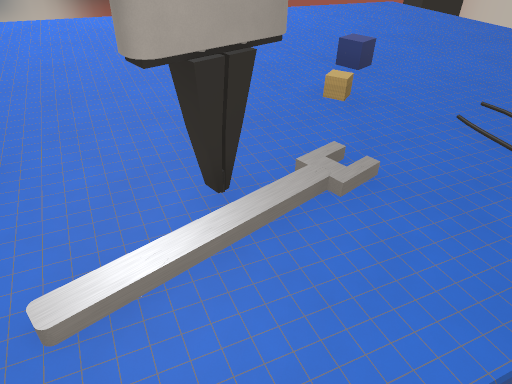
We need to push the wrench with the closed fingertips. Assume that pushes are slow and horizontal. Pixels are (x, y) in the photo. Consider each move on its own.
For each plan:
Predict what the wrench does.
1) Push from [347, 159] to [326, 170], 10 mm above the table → It slides along with almost no turn.
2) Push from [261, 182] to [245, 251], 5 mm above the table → It slides along with almost no turn.
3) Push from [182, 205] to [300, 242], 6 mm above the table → It slides, and turns counterclockwise by about 25° (seen from above).
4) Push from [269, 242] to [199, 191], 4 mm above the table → It slides, and turns clockwise by about 25° (seen from above).
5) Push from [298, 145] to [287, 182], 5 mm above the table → It slides along with almost no turn.
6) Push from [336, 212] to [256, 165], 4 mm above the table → It slides, and turns counterclockwise by about 25° (seen from above).
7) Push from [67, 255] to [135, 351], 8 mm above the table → It slides, and turns counterclockwise by about 20° (seen from above).
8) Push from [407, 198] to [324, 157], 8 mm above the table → It slides, and turns counterclockwise by about 15° (seen from above).
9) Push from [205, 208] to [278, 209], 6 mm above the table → It slides along with almost no turn.
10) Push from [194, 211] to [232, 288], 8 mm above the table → It slides, and turns counterclockwise by about 25° (seen from above).
